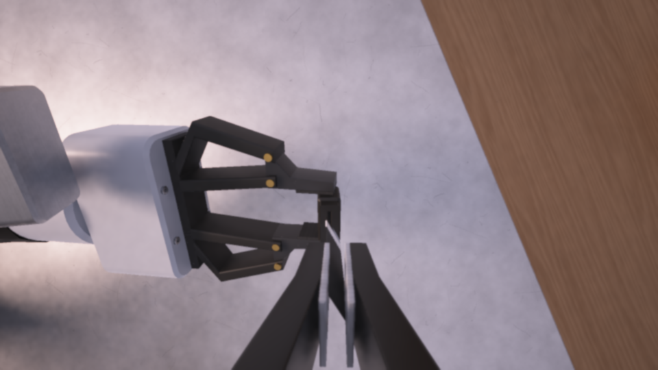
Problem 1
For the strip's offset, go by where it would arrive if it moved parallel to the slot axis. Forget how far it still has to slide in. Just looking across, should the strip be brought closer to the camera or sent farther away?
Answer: farther away

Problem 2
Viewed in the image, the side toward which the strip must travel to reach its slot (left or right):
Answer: Left

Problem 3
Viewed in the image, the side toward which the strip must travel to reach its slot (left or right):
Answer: Left

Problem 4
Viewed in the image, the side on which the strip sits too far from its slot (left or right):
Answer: Right

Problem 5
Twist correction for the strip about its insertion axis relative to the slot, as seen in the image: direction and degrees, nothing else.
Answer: clockwise 26°

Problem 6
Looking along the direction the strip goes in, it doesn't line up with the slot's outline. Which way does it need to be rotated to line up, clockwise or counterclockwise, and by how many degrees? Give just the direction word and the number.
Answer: clockwise 26

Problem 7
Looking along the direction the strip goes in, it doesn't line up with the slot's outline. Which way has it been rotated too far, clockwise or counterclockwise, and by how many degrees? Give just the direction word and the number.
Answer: counterclockwise 26

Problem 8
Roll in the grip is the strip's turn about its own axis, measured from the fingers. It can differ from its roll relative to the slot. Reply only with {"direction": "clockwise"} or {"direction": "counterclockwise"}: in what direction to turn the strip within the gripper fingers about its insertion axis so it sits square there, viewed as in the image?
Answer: {"direction": "clockwise"}
